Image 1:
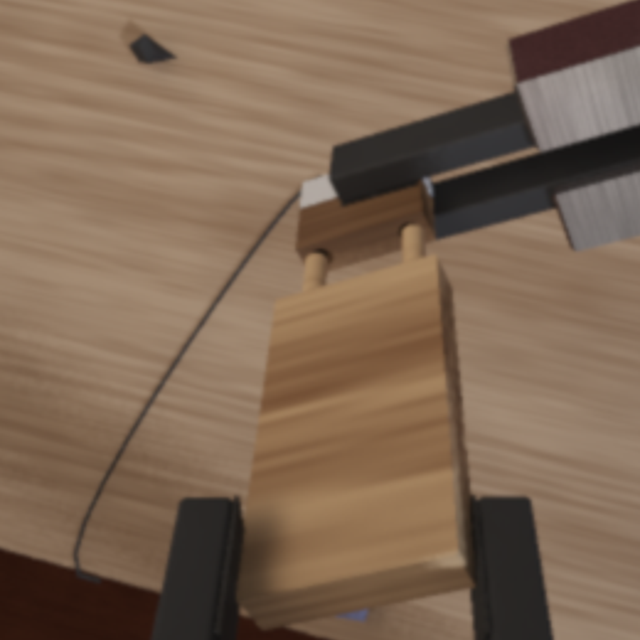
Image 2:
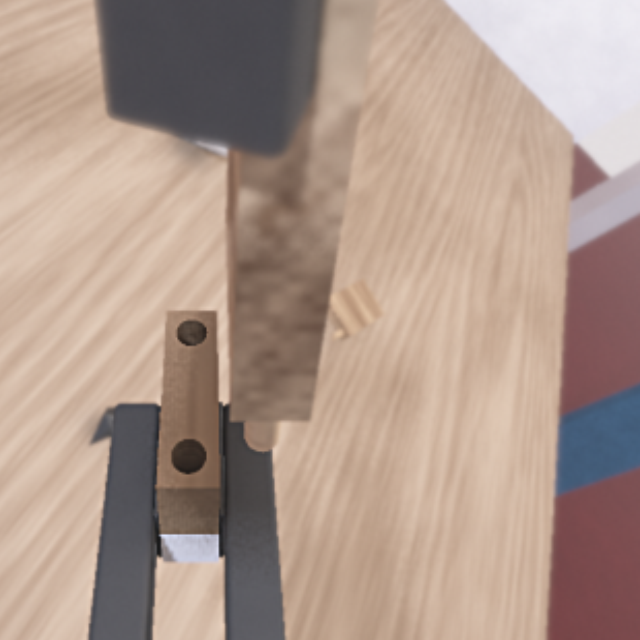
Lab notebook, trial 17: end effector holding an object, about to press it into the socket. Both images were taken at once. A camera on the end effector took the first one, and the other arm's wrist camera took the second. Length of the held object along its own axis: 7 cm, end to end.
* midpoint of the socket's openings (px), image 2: (190, 389)
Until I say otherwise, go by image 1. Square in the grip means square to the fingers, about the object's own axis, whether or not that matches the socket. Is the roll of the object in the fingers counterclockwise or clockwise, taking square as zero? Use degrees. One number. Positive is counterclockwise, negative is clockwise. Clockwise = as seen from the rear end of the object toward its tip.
21
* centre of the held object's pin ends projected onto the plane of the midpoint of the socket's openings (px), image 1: (365, 207)
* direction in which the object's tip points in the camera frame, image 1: [0.00, -0.56, 0.83]
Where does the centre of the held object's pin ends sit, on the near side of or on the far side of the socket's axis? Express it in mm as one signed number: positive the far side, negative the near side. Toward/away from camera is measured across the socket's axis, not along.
-10.4
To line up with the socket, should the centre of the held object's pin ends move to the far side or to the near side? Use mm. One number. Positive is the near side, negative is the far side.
-10.4
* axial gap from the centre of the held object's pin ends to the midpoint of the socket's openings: 12.0 mm
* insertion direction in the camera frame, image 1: [0.00, -0.56, 0.83]
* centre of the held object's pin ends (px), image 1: (364, 245)
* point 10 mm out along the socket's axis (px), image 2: (189, 350)
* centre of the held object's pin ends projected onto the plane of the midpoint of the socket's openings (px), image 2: (254, 413)
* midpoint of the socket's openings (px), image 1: (365, 244)
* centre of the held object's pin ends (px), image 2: (257, 366)
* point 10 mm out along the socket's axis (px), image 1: (364, 277)
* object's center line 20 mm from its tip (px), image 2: (264, 270)
